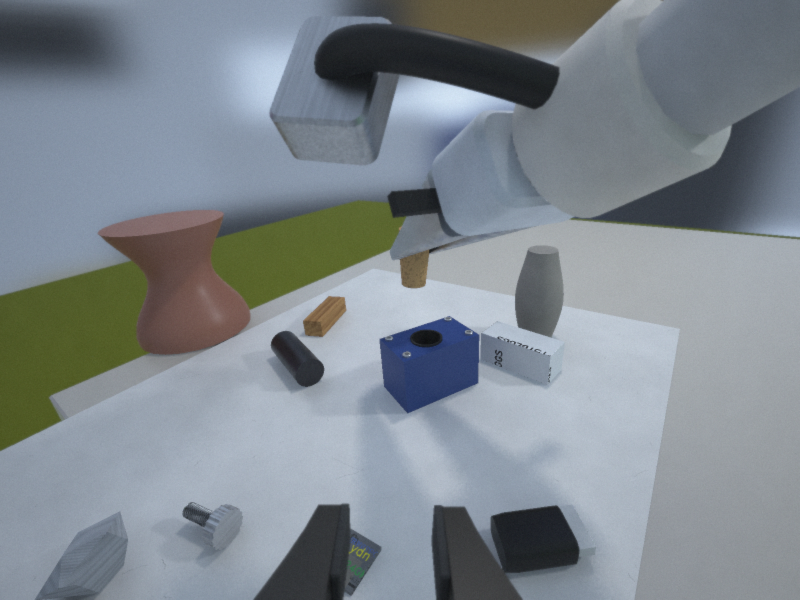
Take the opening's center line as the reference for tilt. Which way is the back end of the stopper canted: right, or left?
It's canted right.

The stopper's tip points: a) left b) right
a

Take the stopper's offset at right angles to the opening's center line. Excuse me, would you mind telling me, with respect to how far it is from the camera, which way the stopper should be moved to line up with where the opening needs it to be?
Nearer the camera

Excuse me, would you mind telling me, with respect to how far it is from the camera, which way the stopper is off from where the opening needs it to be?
Too far from the camera

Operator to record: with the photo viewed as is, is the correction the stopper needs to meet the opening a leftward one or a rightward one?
Rightward

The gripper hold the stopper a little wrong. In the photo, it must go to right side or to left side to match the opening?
Right side
